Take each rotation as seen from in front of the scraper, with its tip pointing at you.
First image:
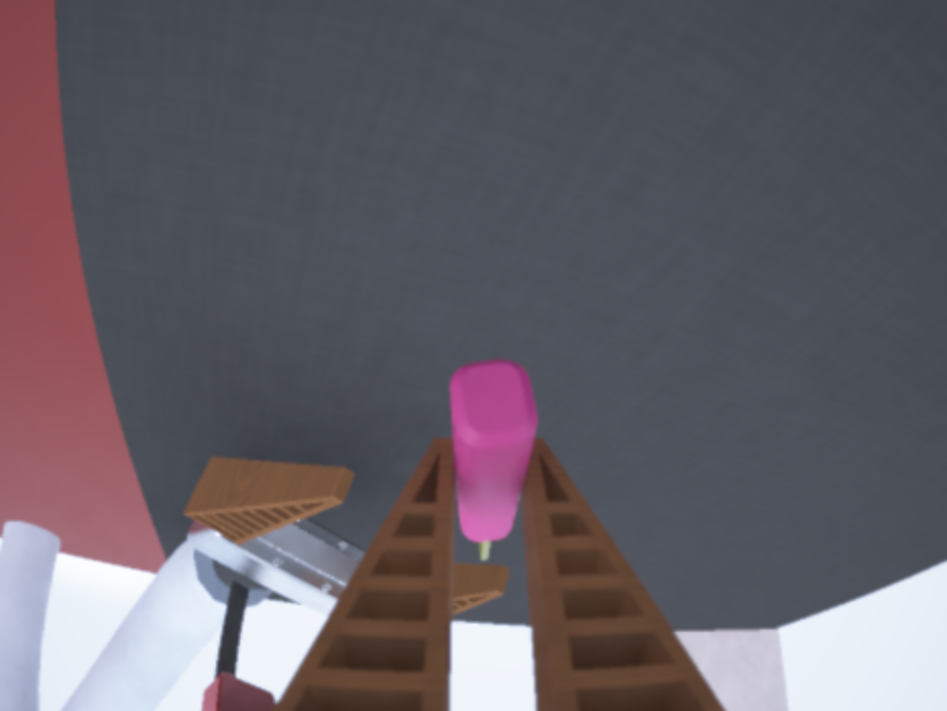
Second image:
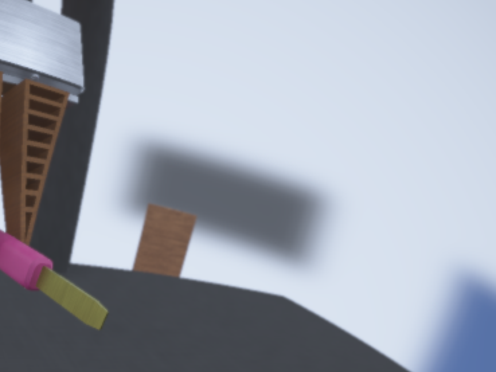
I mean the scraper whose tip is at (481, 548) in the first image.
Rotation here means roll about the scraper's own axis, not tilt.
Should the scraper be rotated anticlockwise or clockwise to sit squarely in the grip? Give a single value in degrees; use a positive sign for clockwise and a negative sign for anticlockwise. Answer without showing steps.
-8.2
